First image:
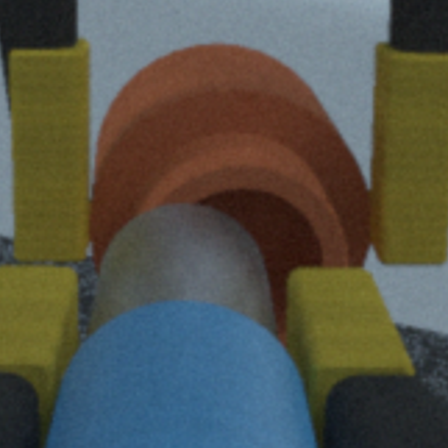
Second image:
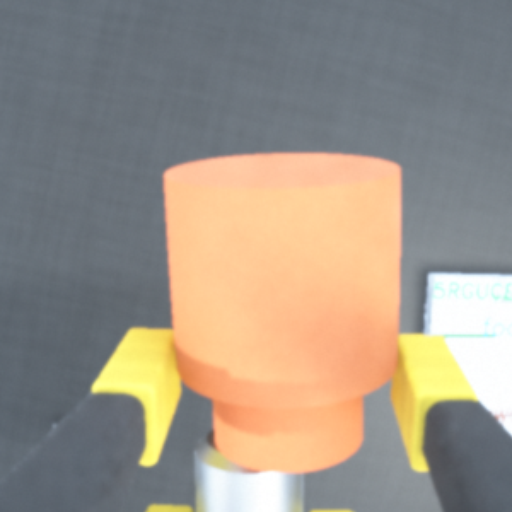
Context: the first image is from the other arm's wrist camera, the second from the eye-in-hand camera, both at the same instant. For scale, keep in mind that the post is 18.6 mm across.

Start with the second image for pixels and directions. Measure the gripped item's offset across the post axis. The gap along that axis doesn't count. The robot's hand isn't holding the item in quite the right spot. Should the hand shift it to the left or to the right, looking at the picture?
It should shift it to the left.
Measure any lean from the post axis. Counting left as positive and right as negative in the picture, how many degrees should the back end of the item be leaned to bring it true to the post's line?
-3°
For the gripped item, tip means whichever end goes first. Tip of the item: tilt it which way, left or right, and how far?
3° to the left
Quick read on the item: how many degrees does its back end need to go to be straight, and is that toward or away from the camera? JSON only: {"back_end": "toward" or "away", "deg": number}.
{"back_end": "away", "deg": 3}
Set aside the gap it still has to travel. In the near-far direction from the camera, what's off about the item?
It's too near the camera.
